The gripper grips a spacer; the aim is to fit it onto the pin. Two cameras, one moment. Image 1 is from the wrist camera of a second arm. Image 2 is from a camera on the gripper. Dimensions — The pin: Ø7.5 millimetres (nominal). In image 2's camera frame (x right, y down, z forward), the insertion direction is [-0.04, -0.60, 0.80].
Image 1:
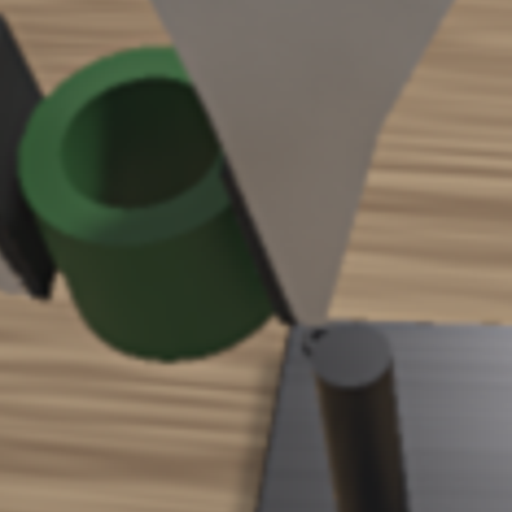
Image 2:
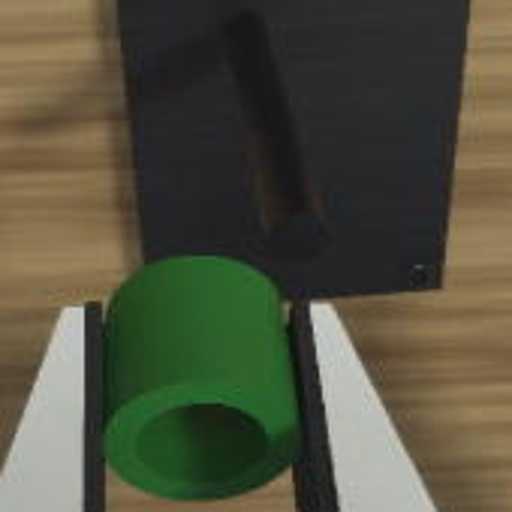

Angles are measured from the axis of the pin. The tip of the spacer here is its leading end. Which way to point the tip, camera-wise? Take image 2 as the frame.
Away from the camera.
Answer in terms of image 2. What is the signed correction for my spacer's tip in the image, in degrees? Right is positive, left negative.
-2°
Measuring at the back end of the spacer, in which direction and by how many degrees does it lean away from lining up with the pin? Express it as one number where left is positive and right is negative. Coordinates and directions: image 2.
+2°
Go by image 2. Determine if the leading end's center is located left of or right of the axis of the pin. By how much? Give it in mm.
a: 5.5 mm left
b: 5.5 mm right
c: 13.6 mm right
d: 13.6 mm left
d
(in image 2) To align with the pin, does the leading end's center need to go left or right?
Right
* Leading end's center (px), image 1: (184, 266)
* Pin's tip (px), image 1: (351, 354)
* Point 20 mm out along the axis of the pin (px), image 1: (331, 201)
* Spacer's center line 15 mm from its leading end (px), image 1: (148, 162)
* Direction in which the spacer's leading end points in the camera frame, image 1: [0.02, 0.55, 0.83]
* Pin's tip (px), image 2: (297, 239)
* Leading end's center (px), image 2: (194, 318)
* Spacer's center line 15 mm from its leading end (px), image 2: (200, 422)
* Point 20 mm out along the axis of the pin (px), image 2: (322, 340)
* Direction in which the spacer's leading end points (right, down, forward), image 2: [-0.02, -0.72, 0.70]
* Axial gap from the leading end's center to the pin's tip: 12.7 mm
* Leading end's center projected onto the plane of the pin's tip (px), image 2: (188, 256)
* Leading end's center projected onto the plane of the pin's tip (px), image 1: (204, 359)
